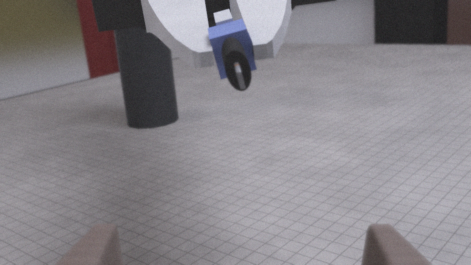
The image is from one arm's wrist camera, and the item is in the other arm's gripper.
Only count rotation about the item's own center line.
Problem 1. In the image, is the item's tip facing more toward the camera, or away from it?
toward
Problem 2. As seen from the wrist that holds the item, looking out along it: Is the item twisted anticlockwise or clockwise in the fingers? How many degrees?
clockwise, 8°
